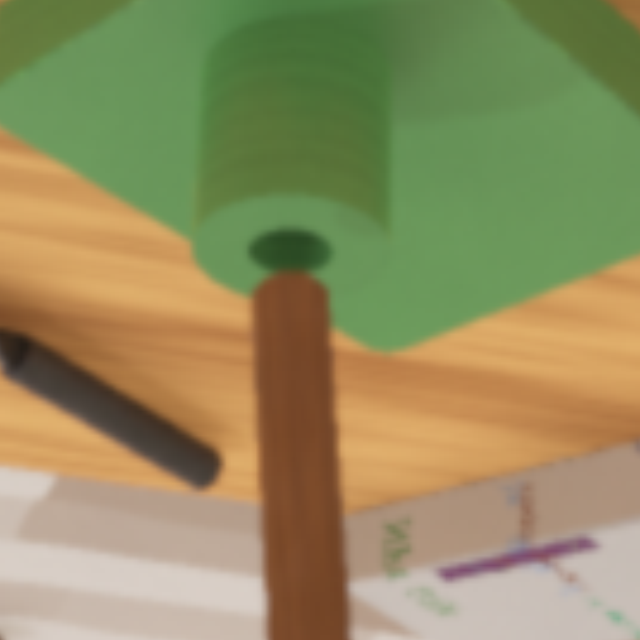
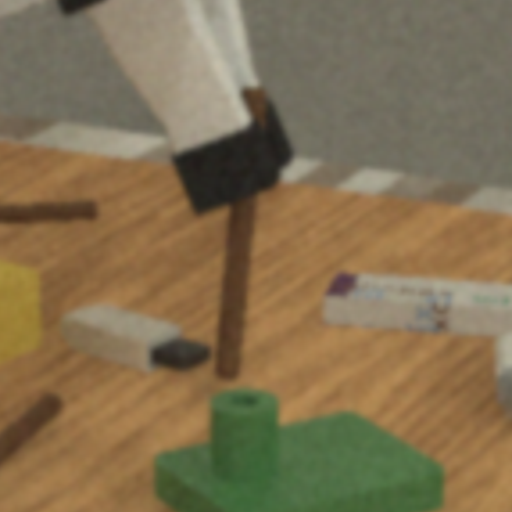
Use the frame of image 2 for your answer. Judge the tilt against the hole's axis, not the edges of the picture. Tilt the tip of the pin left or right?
Right
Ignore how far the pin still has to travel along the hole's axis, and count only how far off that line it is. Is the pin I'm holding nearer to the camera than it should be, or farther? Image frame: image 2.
It's farther than it should be.
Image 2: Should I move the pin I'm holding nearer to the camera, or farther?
I should move it nearer.
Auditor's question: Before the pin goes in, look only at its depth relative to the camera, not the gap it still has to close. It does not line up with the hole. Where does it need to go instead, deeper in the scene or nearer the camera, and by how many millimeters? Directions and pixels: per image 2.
Nearer the camera, 1 mm
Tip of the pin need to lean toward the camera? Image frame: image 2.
No
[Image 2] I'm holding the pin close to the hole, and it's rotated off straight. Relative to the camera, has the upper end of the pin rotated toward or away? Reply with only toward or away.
away
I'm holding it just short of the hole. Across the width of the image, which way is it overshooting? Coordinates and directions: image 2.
To the left.
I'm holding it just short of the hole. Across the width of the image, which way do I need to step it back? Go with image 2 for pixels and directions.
To the right.
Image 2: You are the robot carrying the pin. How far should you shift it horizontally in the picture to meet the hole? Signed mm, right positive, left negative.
+4 mm
